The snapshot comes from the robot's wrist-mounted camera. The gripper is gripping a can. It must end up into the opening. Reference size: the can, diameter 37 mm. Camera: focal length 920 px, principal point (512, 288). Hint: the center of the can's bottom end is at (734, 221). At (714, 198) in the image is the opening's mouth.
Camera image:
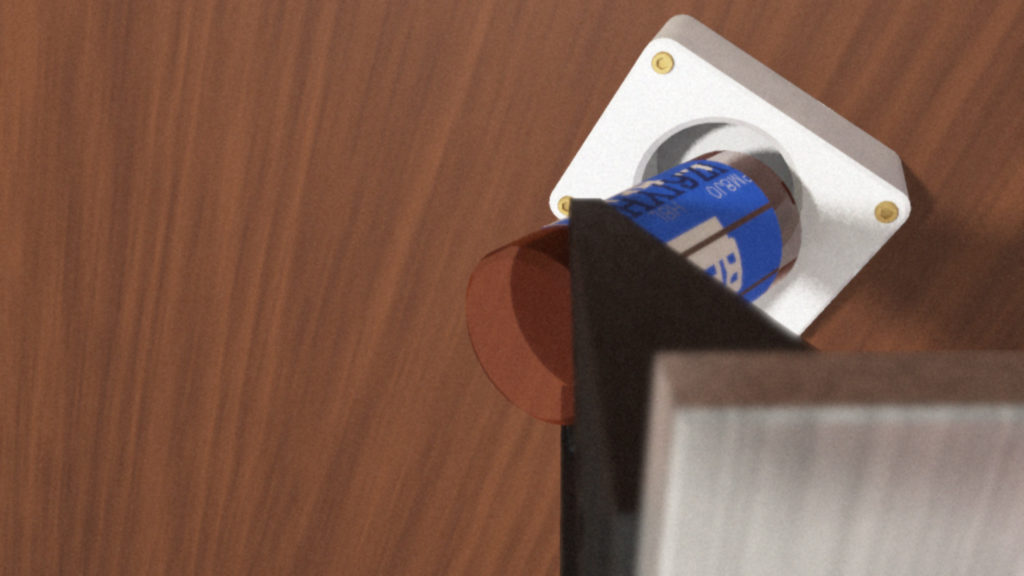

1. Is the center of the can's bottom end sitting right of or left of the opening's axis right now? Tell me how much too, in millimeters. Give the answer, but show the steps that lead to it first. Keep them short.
Leading end at (734, 221), opening at (714, 198)
Gap along the axis ≈ 8.6 mm
Pushed straight in, it lands at (737, 209)
Its miss has a component of 25.1 px right
Scale that way ≈ 3.99 px/mm
Offset = 25.1 / 3.99 = 6.3 mm
Answer: 6.3 mm right
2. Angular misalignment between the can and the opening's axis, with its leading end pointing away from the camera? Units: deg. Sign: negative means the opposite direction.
-4
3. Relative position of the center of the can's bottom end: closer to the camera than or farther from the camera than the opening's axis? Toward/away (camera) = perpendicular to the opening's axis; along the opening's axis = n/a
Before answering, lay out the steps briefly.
Leading end at (734, 221), opening at (714, 198)
Gap along the axis ≈ 8.6 mm
Pushed straight in, it lands at (737, 209)
Its miss has a component of 4.6 px farther from the camera
Scale that way ≈ 3.69 px/mm
Offset = 4.6 / 3.69 = 1.2 mm
Answer: farther
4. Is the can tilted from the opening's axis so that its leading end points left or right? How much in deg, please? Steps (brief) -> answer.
Leading end at (734, 221)
50 mm back along its center line: (615, 290)
If it were straight, that would be at (713, 312)
The difference has a component of 101.0 px left
At about 4.91 px/mm, that's 101.0 / 4.91 = 20.6 mm
Its rear end leans asin(20.6 / 50) = 24° that way, so its leading end points right
Answer: 24 degrees right
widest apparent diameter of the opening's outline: 155 px
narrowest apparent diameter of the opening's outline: 143 px
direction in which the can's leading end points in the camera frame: [0.67, -0.34, 0.66]
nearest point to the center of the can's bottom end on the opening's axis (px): (711, 210)
